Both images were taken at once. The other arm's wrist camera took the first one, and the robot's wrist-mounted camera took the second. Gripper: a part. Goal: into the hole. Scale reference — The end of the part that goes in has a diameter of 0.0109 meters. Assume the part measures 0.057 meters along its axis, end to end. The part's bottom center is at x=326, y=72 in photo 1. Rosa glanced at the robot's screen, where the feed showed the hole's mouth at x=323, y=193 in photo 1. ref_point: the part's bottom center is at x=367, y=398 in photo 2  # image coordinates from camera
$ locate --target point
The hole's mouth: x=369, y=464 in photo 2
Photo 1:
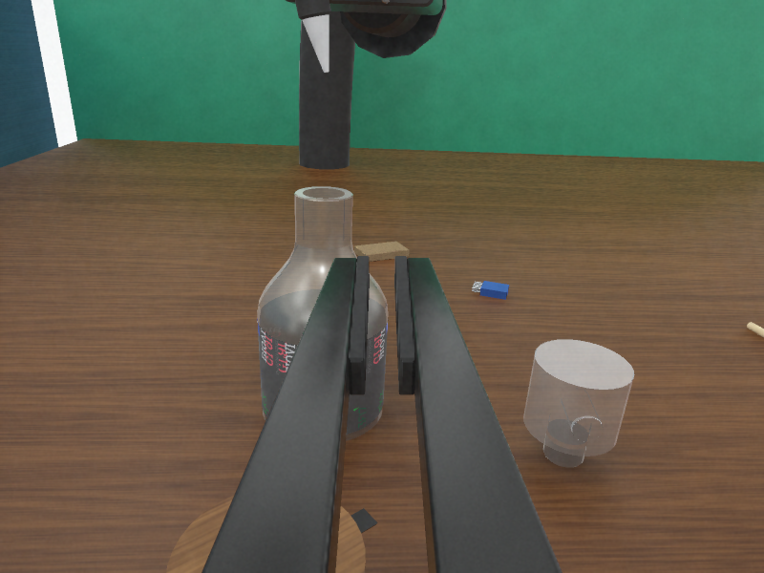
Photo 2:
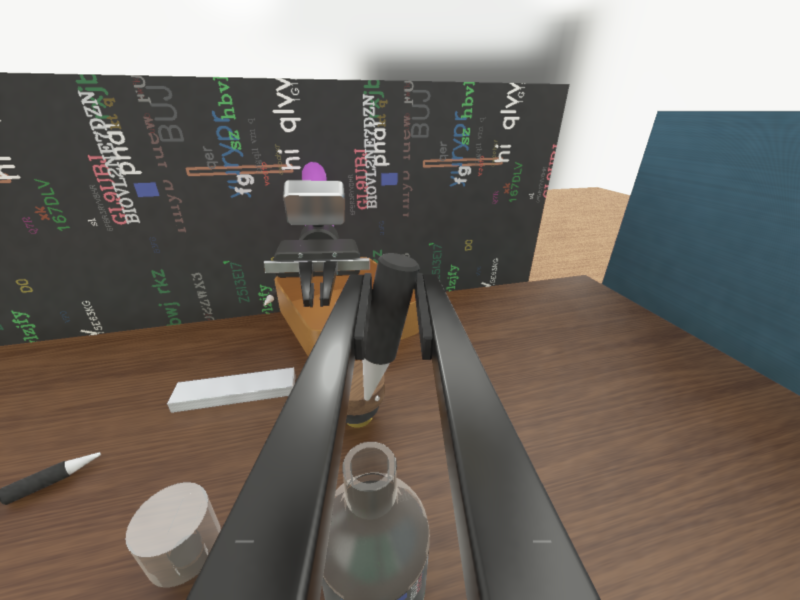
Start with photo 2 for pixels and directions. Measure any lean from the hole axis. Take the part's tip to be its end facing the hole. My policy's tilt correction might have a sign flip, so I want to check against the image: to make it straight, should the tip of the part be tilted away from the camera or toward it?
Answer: The tip should be tilted away from the camera.

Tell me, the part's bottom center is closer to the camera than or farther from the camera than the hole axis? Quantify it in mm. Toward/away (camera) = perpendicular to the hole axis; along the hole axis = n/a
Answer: Closer, 7 mm

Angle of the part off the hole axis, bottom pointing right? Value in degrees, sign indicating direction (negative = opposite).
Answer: -12

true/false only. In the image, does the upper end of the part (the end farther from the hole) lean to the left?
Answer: false

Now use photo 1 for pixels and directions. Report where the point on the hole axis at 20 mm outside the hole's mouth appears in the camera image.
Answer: x=323, y=146

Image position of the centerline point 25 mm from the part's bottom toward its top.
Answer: x=313, y=5

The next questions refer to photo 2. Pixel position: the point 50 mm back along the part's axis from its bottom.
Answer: x=394, y=281

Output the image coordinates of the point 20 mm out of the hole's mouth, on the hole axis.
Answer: x=368, y=435

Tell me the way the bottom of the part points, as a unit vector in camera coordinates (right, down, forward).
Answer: [-0.21, 0.89, 0.41]

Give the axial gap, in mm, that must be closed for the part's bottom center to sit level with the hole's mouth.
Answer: 49 mm

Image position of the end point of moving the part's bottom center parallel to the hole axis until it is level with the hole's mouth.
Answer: x=370, y=478

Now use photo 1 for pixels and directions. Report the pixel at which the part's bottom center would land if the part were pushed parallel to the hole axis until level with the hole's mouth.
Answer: x=326, y=189

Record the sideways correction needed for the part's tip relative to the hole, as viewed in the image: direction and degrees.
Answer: Left, 12°

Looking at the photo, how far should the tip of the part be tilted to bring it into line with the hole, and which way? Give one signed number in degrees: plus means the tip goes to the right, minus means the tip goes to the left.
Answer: -12°
